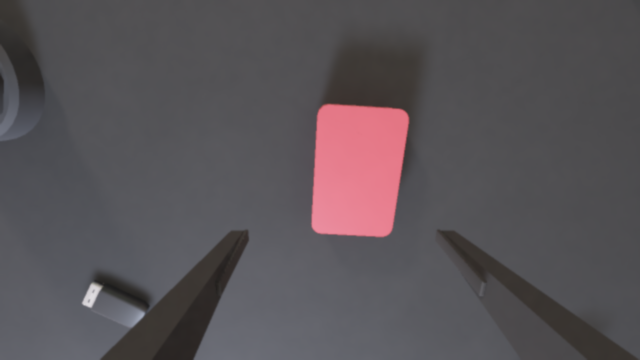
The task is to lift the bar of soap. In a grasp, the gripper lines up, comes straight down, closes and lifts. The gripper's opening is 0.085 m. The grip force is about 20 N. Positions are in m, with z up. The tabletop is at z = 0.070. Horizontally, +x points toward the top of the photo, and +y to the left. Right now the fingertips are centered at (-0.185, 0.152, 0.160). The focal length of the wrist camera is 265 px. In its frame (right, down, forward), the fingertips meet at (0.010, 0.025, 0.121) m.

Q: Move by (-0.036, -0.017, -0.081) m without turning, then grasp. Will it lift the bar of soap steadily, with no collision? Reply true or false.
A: false
